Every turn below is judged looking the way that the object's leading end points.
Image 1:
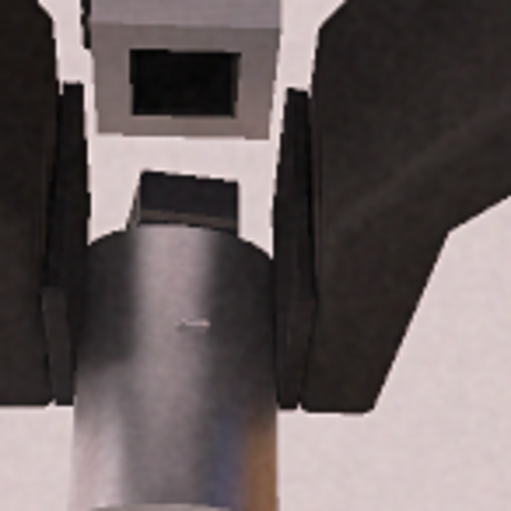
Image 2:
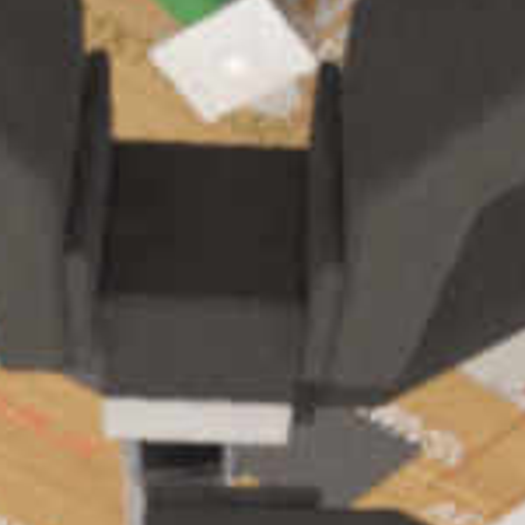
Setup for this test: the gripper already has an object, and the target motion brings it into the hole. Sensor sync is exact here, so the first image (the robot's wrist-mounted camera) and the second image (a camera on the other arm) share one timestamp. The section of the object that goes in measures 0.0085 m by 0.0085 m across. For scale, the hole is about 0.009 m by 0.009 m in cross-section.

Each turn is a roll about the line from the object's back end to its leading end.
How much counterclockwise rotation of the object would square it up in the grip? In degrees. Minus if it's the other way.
10
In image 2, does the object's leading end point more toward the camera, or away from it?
toward
